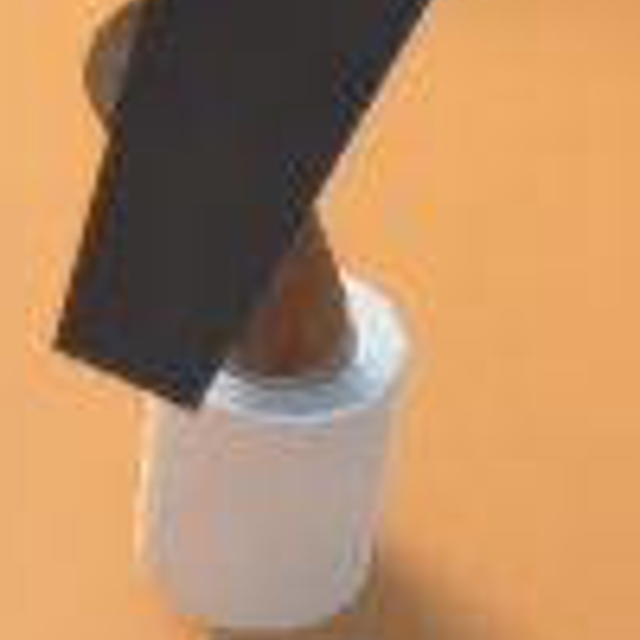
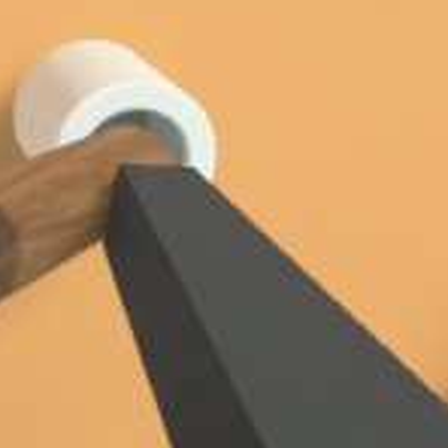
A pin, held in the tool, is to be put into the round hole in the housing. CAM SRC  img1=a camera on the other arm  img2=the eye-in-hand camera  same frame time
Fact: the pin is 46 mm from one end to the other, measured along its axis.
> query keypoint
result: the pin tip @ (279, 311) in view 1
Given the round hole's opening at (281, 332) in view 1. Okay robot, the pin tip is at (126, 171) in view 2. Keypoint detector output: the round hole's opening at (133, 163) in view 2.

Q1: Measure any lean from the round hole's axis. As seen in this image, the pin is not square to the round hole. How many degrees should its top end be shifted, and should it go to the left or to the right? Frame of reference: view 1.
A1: 11 degrees, to the right

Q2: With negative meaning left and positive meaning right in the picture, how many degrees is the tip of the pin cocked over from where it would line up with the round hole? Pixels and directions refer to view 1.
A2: 11°

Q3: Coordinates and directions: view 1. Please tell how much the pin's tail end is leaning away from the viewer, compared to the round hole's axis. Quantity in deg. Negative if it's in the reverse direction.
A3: -32

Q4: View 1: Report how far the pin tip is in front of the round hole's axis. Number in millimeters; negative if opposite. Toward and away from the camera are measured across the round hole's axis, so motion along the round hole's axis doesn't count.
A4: +2

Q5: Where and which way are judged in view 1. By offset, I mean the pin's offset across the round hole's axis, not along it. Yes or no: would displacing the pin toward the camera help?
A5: No
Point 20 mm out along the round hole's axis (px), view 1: (308, 127)
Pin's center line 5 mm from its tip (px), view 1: (269, 289)
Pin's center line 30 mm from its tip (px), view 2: (31, 217)
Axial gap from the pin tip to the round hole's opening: 4 mm
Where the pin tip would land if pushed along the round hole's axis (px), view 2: (118, 162)
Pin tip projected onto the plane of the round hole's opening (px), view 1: (274, 347)
